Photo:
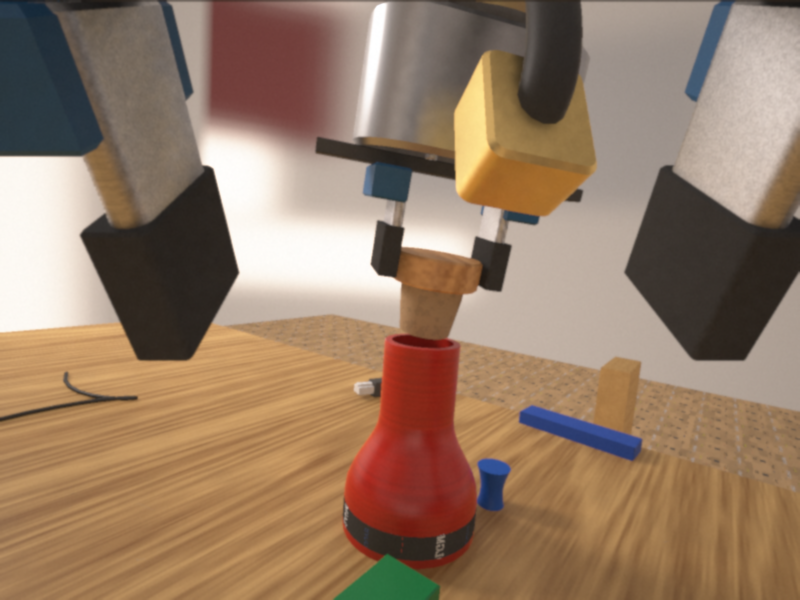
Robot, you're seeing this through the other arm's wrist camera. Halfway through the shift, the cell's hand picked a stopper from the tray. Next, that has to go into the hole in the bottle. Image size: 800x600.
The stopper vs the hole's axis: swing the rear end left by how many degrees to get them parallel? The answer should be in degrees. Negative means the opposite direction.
6
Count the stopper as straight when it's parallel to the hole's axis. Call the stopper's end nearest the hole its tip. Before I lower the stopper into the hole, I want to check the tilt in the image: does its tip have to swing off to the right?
Yes
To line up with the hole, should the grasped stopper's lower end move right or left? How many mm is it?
0.2 mm left
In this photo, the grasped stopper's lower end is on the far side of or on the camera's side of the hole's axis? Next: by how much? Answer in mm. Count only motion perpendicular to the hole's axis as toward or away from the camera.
Can't tell exactly from this view: somewhere between 9.0 mm to the camera's side and 2.0 mm to the far side. A closer look or another angle would help.
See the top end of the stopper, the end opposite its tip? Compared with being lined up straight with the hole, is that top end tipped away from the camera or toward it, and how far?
Toward the camera, 6 degrees.
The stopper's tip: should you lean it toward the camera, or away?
toward
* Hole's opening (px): [422, 341]
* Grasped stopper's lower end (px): [424, 330]
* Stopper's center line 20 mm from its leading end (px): [431, 291]
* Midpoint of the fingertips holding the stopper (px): [434, 278]
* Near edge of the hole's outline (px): [422, 347]
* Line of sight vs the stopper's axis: 74 degrees
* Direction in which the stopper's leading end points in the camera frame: [-0.17, 0.96, 0.22]
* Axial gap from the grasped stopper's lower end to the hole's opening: 5.1 mm
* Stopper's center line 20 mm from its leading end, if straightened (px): [427, 289]
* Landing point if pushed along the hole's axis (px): [423, 341]
